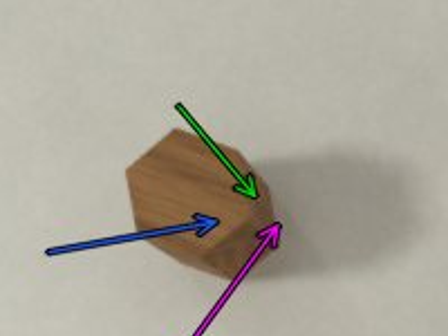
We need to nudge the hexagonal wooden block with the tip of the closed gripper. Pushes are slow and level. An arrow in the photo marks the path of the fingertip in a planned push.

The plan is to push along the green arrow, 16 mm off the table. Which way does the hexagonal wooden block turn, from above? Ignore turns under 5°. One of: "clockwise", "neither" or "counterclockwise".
clockwise
